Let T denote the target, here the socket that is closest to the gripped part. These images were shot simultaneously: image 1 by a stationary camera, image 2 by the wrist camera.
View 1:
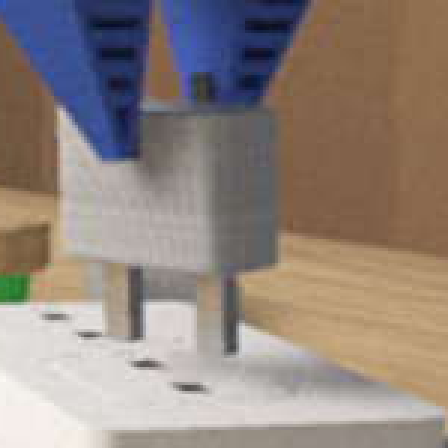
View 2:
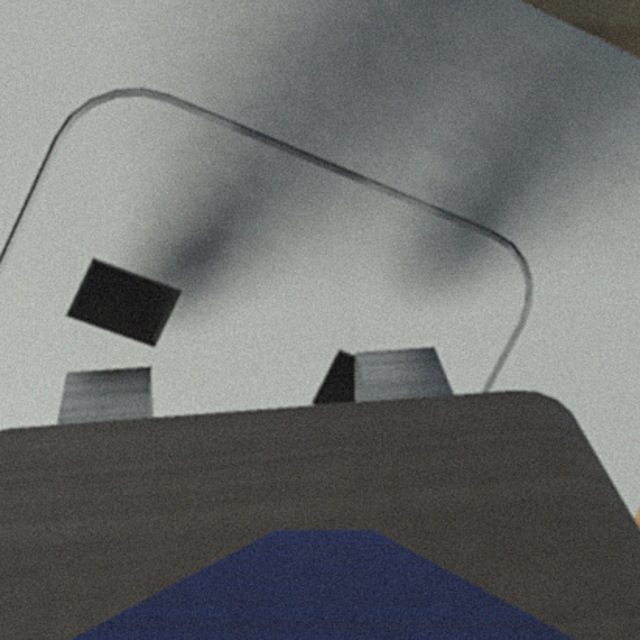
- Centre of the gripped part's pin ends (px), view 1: (170,348)
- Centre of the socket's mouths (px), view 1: (168,376)
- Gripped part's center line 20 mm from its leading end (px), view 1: (167,233)
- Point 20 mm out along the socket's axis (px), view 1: (172,261)
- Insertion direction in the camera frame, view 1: [-0.04, 1.00, 0.06]
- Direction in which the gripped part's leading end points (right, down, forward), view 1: [0.03, 1.00, 0.09]
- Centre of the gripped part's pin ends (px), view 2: (254,377)
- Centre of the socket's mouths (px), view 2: (248,348)
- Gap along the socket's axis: 5 mm
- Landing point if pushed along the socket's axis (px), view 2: (249,346)
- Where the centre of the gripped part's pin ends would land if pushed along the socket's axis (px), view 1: (169,376)

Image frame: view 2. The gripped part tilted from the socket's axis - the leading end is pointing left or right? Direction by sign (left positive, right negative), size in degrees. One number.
-2

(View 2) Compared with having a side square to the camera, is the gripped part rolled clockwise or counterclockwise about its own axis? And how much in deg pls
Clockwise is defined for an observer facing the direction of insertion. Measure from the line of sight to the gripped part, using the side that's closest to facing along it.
5 deg clockwise

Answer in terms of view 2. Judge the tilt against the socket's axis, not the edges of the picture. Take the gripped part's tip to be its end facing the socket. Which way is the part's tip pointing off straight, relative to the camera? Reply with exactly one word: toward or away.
toward

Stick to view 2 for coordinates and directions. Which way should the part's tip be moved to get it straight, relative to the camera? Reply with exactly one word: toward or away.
away

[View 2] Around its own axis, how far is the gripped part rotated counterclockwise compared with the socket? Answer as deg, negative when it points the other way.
26

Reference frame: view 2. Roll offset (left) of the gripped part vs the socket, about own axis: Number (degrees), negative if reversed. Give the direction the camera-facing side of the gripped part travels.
26
